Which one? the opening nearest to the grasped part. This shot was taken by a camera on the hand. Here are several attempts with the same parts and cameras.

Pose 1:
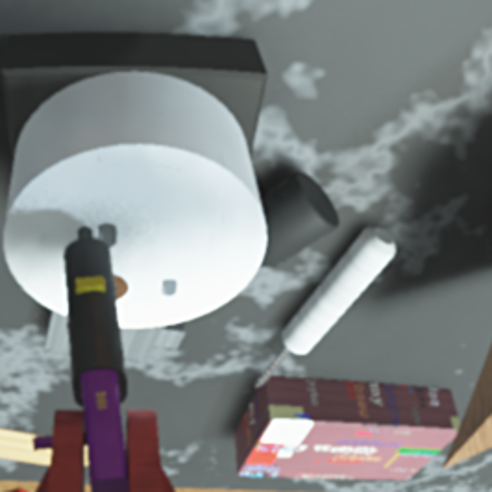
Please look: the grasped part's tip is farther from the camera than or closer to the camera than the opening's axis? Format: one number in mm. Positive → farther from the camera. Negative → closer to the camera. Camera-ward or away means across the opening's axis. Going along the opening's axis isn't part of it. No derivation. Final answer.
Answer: -2
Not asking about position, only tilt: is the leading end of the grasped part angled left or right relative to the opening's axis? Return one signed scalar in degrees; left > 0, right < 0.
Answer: 5
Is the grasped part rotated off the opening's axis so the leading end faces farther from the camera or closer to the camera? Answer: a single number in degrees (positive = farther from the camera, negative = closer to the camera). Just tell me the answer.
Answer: 2

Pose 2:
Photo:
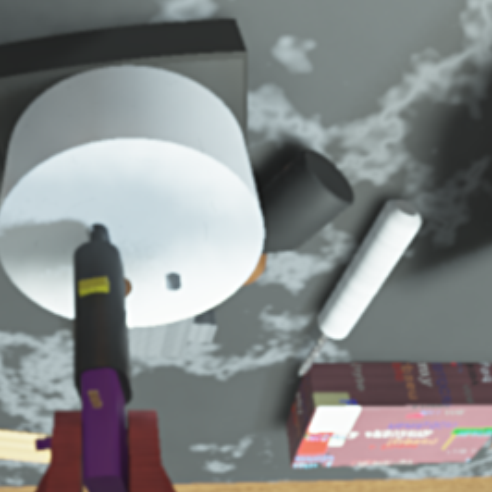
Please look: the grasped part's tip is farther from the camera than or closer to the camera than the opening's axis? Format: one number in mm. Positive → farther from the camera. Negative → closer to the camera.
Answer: 0
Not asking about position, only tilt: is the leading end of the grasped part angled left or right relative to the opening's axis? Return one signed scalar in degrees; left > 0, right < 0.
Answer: 2
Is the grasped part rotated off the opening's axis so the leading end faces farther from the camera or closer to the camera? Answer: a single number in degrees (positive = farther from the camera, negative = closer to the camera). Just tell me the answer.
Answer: 3

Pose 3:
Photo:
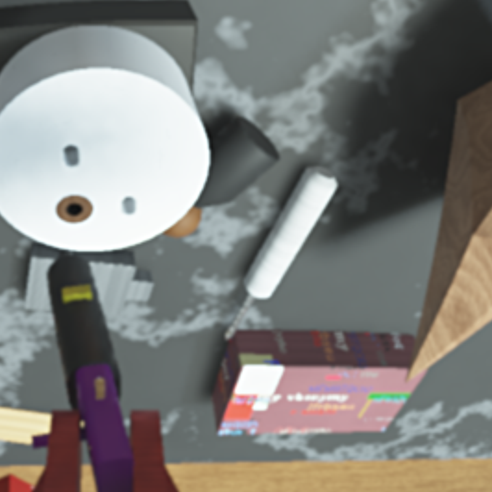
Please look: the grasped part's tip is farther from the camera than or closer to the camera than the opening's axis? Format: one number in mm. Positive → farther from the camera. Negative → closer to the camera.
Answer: 3
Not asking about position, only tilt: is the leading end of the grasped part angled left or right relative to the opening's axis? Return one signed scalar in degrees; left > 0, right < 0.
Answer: 6
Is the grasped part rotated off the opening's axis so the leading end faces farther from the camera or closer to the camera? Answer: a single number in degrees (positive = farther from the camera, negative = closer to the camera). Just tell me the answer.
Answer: 7

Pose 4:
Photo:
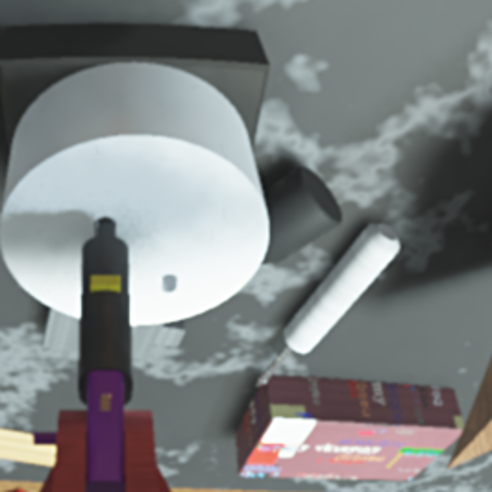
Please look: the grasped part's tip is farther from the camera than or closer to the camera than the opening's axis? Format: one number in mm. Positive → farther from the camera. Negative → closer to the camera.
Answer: 0
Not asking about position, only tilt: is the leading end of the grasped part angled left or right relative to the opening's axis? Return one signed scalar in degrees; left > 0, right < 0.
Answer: 0
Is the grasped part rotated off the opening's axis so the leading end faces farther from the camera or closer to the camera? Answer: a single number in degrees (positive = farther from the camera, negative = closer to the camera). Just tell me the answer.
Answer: 0

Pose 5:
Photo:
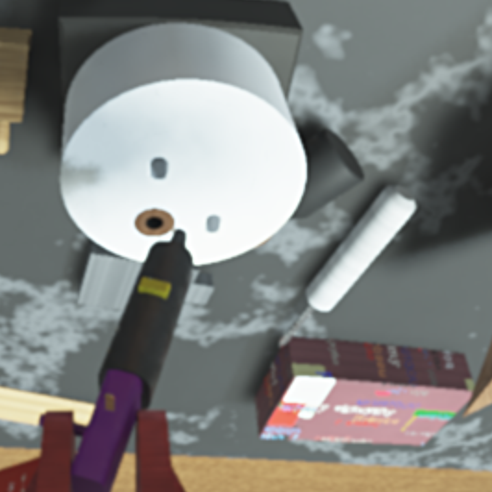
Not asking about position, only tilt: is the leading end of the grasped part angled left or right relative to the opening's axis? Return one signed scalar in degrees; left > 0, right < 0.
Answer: -18
